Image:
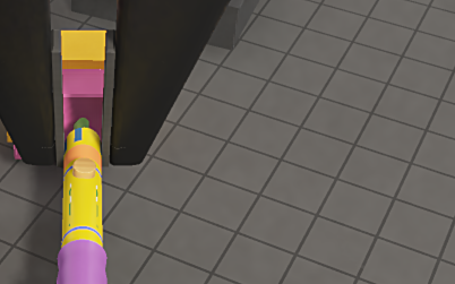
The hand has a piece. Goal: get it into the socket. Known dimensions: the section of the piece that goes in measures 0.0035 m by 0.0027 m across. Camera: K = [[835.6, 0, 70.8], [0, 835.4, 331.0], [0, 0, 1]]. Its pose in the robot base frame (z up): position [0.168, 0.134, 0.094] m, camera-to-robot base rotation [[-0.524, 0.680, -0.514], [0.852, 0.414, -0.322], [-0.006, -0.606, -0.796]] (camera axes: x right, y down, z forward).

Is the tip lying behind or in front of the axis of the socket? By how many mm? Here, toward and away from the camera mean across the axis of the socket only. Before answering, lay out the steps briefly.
Tip at (82, 122), socket at (82, 128)
Gap along the axis ≈ 2.1 mm
Pushed straight in, it lands at (82, 114)
Its miss has a component of 13.2 px toward the viewer
Scale that way ≈ 4.16 px/mm
Offset = 13.2 / 4.16 = 3.2 mm
=> 3.2 mm in front
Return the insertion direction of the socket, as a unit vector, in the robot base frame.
[-0.86, -0.51, 0.00]
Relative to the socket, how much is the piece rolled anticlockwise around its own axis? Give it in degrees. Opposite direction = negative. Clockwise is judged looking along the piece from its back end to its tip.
-4
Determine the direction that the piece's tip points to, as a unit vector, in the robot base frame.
[-0.86, -0.51, 0.00]
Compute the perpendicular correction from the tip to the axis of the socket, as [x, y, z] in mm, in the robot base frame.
[0.0, -0.1, -3.2]
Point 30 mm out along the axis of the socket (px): (81, 240)
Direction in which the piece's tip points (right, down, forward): [0.01, -0.80, 0.61]
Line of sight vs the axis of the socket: 39°
